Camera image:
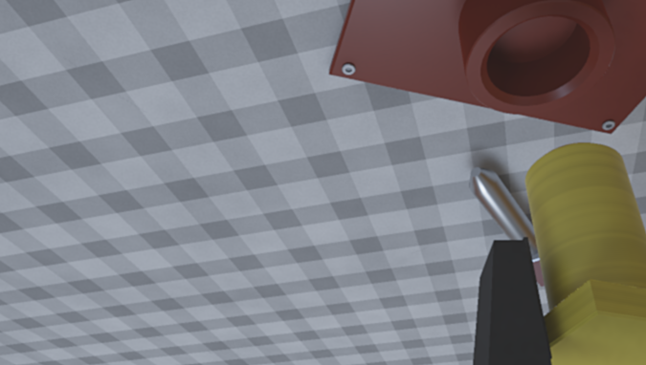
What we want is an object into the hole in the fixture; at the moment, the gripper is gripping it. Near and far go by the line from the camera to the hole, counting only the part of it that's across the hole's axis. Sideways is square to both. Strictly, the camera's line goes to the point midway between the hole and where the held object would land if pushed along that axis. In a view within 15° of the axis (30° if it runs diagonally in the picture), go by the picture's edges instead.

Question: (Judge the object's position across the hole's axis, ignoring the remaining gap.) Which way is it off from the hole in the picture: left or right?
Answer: Right
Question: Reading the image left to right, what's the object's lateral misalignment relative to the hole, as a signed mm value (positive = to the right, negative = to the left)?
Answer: +1.2 mm
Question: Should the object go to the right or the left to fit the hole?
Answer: It should go to the left.
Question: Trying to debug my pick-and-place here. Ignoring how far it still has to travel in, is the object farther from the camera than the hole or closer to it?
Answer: Farther
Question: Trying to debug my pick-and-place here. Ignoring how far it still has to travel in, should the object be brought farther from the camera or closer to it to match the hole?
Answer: Closer
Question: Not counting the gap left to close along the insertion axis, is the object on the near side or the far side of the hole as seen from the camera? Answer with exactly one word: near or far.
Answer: far
